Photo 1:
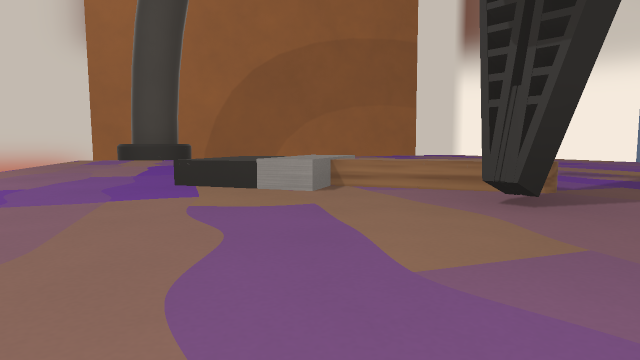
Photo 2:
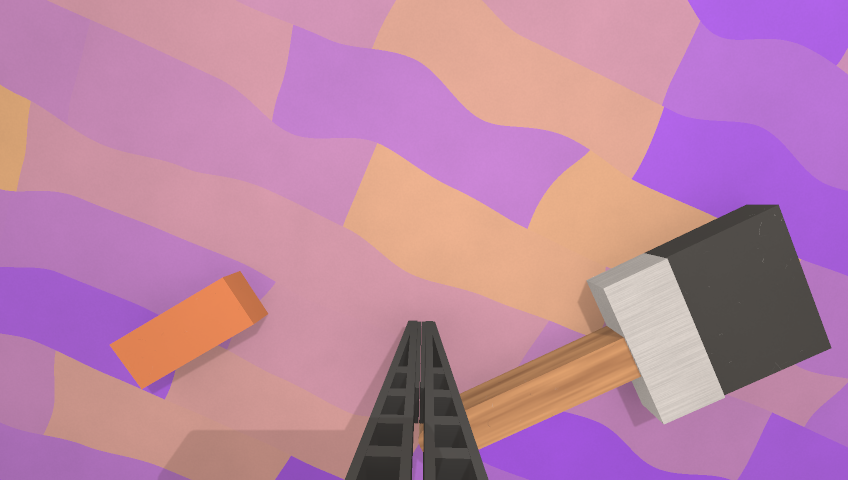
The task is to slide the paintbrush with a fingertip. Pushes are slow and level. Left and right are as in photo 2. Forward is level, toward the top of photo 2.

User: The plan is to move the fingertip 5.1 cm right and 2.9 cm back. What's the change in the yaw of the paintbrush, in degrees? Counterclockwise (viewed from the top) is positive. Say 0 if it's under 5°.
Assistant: 20
